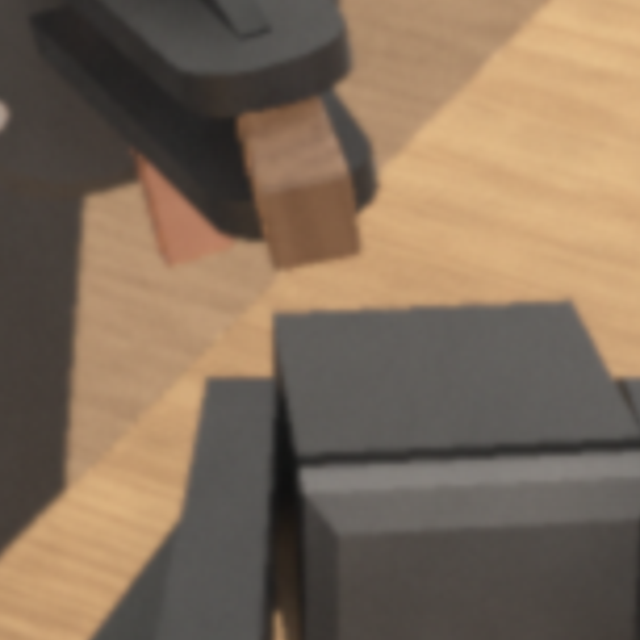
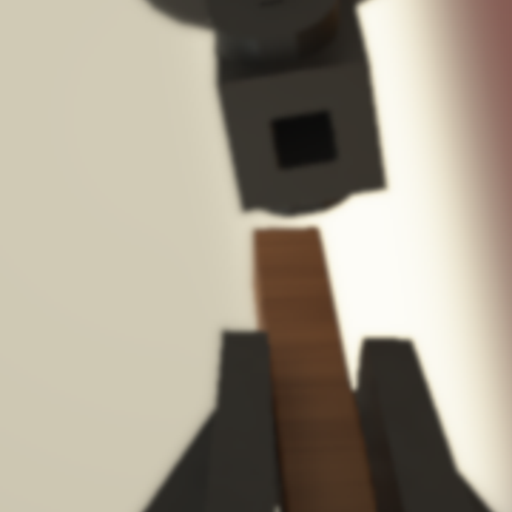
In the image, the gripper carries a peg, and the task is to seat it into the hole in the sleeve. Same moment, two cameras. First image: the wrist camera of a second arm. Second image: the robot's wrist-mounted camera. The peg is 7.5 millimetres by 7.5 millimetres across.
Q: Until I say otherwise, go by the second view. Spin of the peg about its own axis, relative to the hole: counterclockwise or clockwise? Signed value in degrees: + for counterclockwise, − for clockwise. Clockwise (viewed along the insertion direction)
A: -9
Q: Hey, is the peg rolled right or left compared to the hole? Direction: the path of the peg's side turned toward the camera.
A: Right
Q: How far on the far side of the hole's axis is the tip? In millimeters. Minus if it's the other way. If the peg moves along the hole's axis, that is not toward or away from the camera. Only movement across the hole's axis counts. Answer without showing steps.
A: -4.2
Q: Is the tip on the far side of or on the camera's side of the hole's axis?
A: Camera's side
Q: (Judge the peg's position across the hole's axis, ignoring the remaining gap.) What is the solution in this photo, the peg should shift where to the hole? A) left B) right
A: B
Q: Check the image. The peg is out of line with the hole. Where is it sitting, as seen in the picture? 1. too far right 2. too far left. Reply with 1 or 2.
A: 2
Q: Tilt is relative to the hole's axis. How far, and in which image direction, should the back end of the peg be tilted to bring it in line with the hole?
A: 2° to the left
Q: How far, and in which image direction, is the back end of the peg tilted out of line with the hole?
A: 2° to the right
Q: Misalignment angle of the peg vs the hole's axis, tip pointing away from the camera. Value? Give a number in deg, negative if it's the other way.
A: +1
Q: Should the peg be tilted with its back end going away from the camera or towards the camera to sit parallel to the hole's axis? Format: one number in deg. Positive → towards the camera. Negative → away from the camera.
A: -1
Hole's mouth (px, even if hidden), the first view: (419, 438)
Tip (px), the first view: (311, 223)
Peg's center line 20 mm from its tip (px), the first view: (287, 145)
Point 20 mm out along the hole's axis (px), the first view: (381, 311)
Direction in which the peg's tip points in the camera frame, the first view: [0.11, 0.29, -0.95]
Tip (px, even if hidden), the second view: (285, 252)
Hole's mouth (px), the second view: (304, 140)
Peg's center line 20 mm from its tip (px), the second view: (304, 372)
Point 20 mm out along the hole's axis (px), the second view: (316, 229)
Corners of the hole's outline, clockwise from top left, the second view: (269, 119), (330, 109), (338, 161), (278, 171)
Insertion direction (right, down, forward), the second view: [0.01, -0.49, 0.87]
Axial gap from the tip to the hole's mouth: 29.9 mm
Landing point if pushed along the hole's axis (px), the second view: (272, 115)
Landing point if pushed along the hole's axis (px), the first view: (354, 395)
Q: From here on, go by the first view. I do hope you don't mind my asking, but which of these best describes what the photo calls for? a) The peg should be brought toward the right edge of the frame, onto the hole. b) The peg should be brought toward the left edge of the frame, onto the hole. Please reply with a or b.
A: a
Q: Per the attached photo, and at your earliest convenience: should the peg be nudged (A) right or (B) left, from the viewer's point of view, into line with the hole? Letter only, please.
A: A
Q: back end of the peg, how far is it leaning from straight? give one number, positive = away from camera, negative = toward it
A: +2°
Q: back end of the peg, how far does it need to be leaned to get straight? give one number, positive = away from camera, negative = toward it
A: -2°
